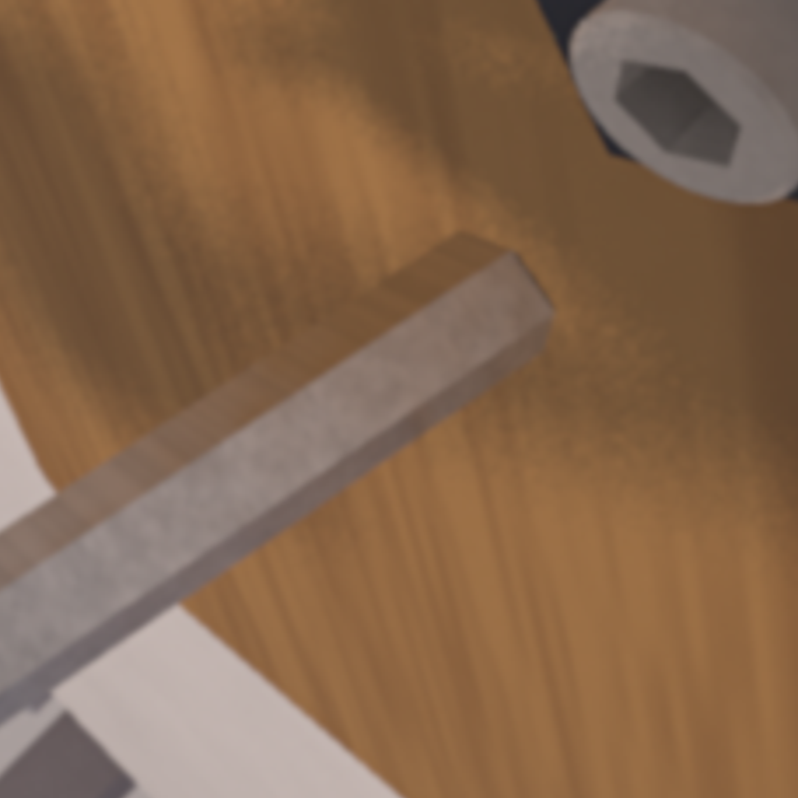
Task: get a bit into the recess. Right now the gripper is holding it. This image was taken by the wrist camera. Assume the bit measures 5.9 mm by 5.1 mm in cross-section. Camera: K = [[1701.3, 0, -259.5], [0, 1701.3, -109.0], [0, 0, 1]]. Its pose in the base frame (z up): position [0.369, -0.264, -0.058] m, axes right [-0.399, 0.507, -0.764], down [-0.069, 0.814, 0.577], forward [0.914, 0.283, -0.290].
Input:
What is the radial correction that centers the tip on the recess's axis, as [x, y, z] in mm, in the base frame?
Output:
[0.0, -0.1, 0.0]
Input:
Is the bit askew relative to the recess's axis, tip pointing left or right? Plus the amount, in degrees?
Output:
9° right
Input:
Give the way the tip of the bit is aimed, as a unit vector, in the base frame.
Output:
[-0.07, 0.15, -0.99]
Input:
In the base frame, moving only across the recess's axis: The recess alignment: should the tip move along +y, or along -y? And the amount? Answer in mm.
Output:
0.1 mm -y
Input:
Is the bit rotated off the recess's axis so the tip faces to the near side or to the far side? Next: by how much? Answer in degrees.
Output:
3° to the far side
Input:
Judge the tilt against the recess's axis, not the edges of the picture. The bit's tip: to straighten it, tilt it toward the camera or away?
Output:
Toward, by 3°.
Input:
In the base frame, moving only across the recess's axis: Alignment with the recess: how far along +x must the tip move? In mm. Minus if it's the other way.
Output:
0.0
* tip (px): [507, 285]
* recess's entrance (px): [675, 112]
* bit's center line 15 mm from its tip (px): [237, 467]
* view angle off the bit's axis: 61°
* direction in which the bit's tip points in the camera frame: [0.86, -0.44, 0.26]
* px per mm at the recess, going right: 24.5
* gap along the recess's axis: 12.1 mm
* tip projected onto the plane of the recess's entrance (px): [675, 115]
